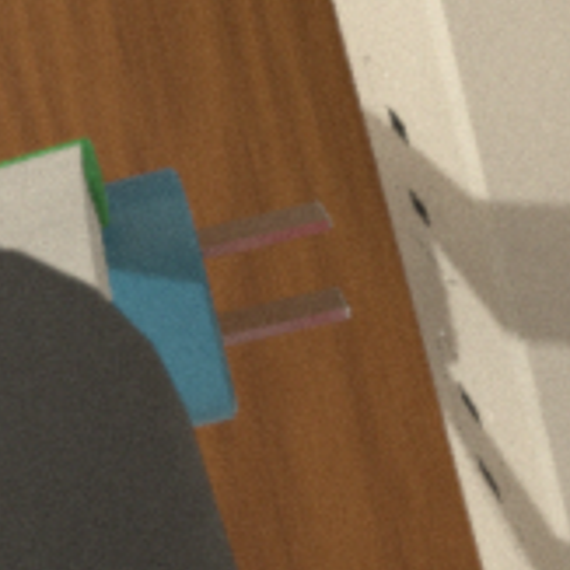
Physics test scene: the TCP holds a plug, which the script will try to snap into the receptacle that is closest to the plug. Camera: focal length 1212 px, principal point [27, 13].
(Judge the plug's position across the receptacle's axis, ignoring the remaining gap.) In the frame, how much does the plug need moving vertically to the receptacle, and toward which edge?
9.0 mm, toward the top edge

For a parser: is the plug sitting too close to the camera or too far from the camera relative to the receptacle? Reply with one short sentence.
It is too close to the camera.

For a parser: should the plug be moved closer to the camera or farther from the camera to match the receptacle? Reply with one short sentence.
It should be moved farther from the camera.

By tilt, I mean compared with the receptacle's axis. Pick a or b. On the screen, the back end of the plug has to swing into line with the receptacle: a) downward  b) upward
a

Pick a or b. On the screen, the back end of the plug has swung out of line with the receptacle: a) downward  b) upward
b

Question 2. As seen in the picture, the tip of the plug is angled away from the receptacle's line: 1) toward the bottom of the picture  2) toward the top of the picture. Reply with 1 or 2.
1
